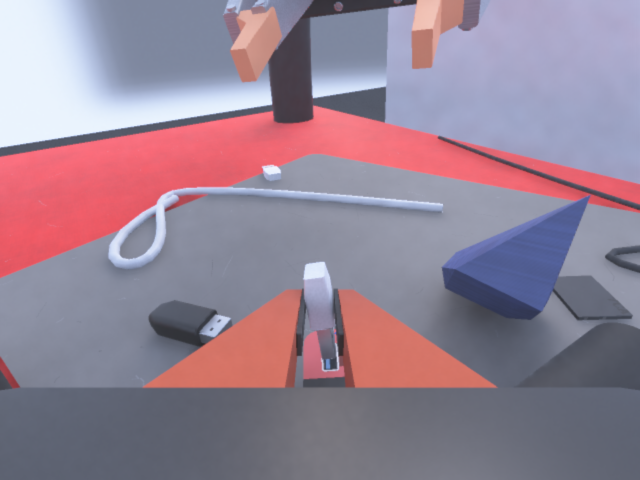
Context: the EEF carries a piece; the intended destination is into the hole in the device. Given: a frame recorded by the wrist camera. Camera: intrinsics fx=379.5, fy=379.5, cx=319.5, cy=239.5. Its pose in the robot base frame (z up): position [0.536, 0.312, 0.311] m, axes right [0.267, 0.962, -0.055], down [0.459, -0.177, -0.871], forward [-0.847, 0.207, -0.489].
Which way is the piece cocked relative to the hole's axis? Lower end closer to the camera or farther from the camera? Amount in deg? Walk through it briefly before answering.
If it were straight, the piece would be seen about 45° from end-on
It's seen about 54° from end-on
Its tail end leans 54 - 45 = 9° farther from the camera, so its lower end points closer to the camera
=> 9° closer
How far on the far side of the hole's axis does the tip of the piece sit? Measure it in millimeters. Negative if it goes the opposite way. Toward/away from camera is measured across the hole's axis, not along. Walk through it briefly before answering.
Lower end at [328, 348], hole at [329, 356]
Gap along the axis ≈ 10.2 mm
Pushed straight in, it lands at [330, 369]
Its miss has a component of 12.8 px closer to the camera
Scale that way ≈ 2.14 px/mm
Offset = 12.8 / 2.14 = 6.0 mm
=> -6.0
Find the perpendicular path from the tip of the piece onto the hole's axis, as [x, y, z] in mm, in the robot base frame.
[-5.7, 1.6, 0.0]
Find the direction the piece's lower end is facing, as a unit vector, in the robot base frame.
[0.18, 0.06, -0.98]
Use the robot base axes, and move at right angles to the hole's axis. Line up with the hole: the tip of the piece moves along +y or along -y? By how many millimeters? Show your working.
Move right ≈ 0.2 mm, along [0.25, 0.97, 0.00]
Move farther from the camera ≈ 6.0 mm, along [-0.97, 0.25, 0.00]
y: 0.2 × 0.97 + 6.0 × 0.25 = 1.7 mm
=> 1.7 mm +y
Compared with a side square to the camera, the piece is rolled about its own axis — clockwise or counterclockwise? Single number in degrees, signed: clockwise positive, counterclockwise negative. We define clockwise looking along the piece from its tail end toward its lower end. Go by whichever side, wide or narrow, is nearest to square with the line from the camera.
6
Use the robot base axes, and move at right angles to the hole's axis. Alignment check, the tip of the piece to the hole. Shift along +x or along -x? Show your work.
Move right ≈ 0.2 mm, along [0.25, 0.97, 0.00]
Move farther from the camera ≈ 6.0 mm, along [-0.97, 0.25, 0.00]
x: 0.2 × 0.25 + 6.0 × -0.97 = -5.8 mm
=> -x
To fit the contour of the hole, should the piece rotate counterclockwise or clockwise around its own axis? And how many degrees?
2° counterclockwise
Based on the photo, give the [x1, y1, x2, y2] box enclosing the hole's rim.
[322, 343, 337, 370]
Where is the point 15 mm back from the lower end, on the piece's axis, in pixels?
[321, 310]
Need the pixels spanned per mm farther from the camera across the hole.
2.1
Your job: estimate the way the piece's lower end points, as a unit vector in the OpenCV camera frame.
[0.16, 0.93, 0.34]
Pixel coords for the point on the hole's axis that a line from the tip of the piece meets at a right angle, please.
[328, 335]
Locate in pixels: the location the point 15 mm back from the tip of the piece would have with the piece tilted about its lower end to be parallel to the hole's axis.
[326, 314]
